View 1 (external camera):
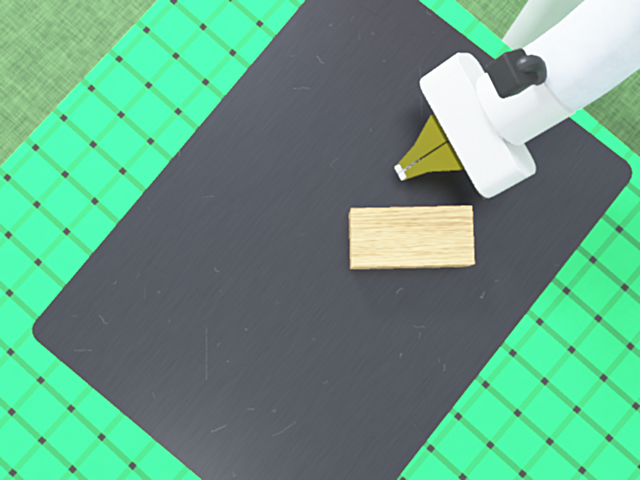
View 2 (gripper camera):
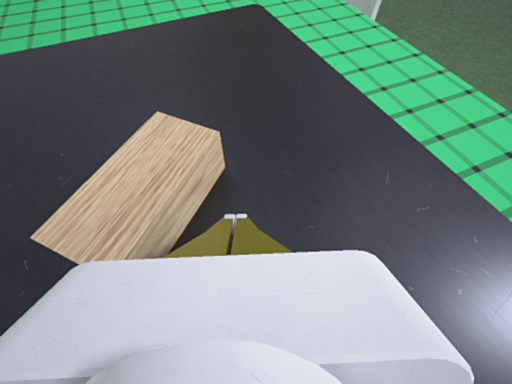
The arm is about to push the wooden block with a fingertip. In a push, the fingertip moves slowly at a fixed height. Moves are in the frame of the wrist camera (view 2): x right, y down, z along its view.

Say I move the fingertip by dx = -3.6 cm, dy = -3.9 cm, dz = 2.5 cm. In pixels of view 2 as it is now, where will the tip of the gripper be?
[192, 170]

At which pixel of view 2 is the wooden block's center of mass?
[149, 194]

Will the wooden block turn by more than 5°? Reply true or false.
true

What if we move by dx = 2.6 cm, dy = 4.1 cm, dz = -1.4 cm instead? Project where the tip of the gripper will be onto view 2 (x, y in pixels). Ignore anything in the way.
[277, 296]
